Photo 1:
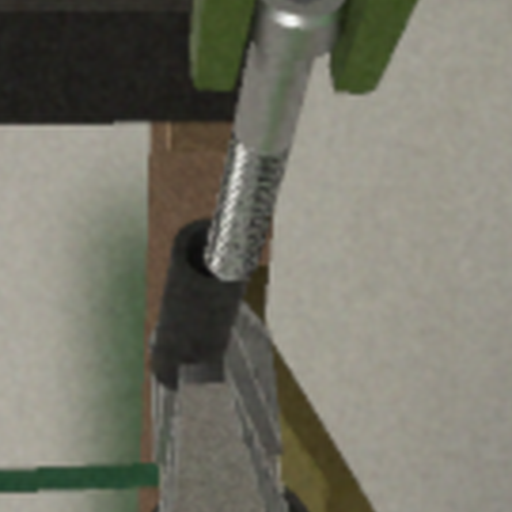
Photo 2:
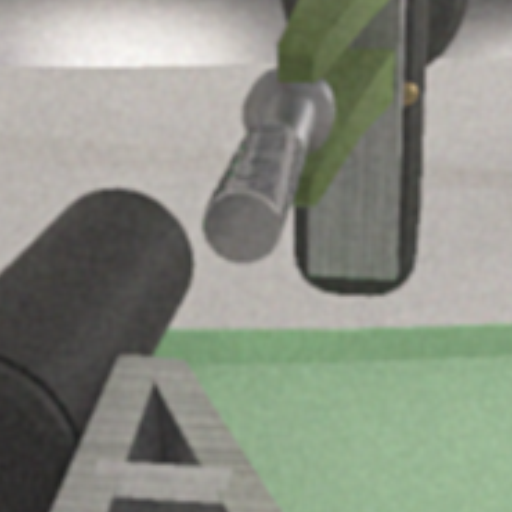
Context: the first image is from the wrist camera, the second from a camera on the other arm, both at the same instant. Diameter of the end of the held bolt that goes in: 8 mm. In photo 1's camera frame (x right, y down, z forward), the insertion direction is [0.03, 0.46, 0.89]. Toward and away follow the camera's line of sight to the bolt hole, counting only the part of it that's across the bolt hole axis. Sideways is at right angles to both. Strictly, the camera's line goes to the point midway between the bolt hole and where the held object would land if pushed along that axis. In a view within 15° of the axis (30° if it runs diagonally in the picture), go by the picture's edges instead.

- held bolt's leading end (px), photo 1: [231, 259]
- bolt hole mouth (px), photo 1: [213, 252]
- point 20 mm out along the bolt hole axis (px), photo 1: [231, 177]
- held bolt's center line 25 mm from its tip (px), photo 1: [258, 152]
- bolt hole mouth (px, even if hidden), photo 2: [121, 258]
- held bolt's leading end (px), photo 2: [241, 228]
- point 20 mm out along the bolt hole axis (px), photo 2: [168, 195]
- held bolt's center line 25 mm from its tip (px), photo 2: [268, 161]
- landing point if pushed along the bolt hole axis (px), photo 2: [220, 269]
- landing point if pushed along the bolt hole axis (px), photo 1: [220, 301]

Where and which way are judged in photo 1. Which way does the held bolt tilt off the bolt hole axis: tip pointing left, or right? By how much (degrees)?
0.6° right

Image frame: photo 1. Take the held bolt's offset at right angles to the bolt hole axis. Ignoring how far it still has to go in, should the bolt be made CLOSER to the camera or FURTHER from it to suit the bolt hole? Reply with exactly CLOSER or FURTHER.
FURTHER

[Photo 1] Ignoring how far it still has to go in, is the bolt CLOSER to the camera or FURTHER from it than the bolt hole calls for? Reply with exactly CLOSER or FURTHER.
CLOSER

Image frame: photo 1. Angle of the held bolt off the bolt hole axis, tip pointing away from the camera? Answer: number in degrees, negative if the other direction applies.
-1.4

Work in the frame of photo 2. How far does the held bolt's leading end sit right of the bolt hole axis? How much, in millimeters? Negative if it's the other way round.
8

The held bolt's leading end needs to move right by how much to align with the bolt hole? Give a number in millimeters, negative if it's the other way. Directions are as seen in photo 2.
-8
